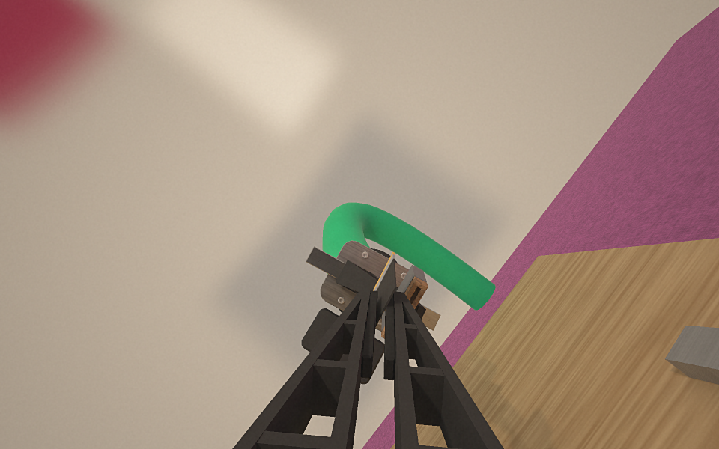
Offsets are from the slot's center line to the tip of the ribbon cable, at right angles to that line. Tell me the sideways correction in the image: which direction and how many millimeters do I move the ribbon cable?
Right, 9.4 mm
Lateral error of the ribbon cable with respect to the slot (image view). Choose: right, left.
Left
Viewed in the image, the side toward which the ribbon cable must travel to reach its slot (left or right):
Right
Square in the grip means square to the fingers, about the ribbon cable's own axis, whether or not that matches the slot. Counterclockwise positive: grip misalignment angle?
-24°
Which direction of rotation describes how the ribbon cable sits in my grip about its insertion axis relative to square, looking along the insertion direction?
Clockwise
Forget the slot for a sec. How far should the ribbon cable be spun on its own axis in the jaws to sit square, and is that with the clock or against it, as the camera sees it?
24 degrees against the clock
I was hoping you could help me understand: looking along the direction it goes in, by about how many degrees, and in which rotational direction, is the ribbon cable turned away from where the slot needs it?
2° counterclockwise
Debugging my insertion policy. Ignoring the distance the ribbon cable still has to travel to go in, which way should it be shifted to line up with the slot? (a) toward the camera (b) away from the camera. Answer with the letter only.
b
